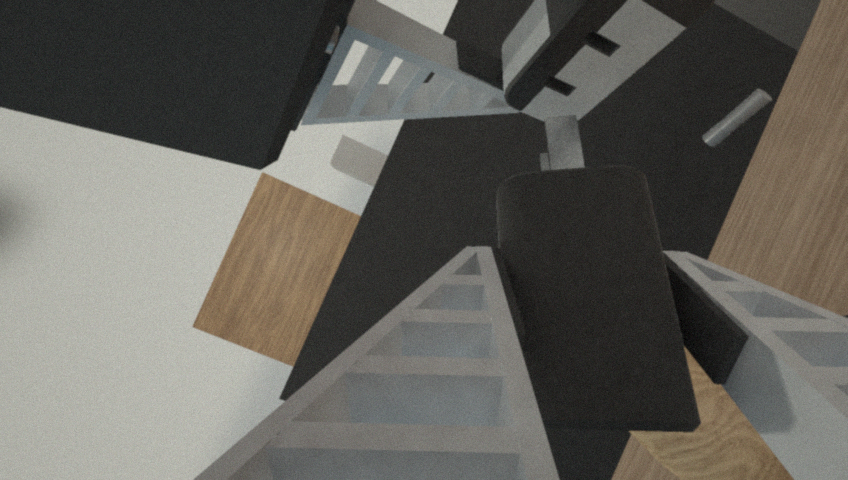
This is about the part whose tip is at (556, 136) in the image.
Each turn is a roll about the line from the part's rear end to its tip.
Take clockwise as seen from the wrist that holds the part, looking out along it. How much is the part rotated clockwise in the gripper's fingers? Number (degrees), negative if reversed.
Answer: -10
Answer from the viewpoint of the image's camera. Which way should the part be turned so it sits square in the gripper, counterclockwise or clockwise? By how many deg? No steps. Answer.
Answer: Clockwise, 10 degrees
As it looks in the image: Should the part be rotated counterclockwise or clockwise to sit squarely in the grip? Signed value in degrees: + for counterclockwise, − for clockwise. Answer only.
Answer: -10
